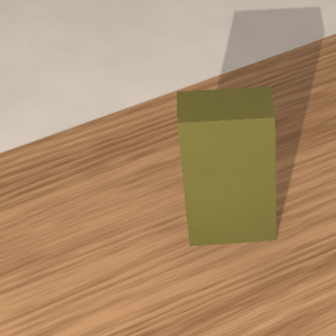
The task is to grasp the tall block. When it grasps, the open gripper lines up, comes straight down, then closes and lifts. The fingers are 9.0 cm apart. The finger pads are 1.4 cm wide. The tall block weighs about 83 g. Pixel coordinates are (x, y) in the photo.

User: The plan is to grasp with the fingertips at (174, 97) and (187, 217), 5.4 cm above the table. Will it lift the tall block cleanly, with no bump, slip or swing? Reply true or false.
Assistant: true
